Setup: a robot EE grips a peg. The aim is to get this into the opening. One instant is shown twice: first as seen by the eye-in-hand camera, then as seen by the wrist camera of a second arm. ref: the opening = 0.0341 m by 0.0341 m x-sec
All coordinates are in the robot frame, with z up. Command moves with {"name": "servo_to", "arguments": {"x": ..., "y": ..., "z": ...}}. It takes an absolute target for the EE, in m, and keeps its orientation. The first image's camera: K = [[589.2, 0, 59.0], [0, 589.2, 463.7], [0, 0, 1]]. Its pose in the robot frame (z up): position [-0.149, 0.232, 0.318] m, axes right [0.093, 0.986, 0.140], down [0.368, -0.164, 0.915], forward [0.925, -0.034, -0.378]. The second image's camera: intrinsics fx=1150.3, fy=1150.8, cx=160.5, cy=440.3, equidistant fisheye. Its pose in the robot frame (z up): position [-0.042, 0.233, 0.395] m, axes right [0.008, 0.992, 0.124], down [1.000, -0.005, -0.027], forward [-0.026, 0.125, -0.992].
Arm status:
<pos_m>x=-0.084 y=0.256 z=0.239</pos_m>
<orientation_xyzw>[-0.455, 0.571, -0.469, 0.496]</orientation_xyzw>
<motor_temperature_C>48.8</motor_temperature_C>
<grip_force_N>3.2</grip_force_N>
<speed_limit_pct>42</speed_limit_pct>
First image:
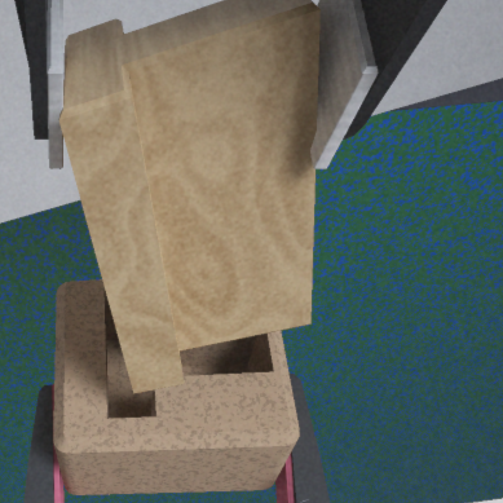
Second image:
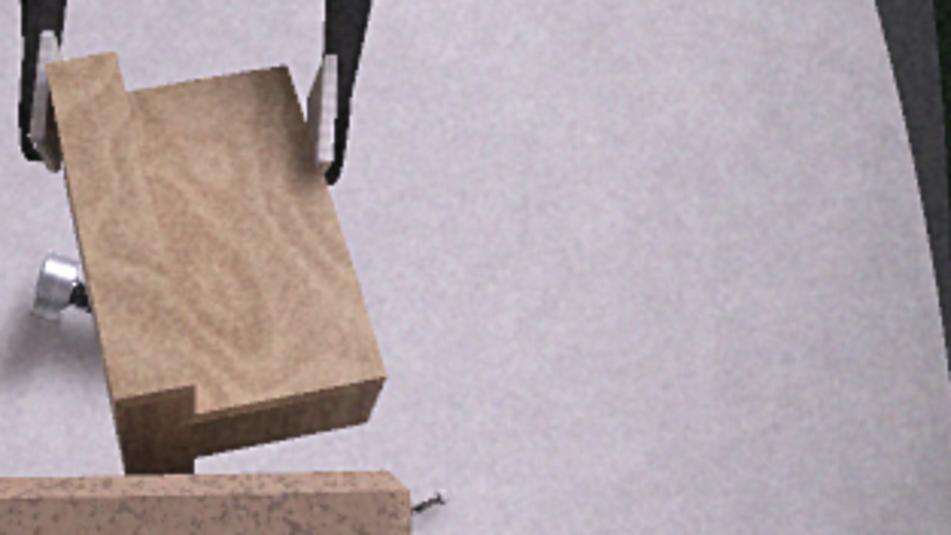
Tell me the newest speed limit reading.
42%

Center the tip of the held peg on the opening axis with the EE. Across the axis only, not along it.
{"name": "servo_to", "arguments": {"x": -0.084, "y": 0.251, "z": 0.238}}

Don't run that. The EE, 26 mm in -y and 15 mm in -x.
{"name": "servo_to", "arguments": {"x": -0.099, "y": 0.230, "z": 0.239}}
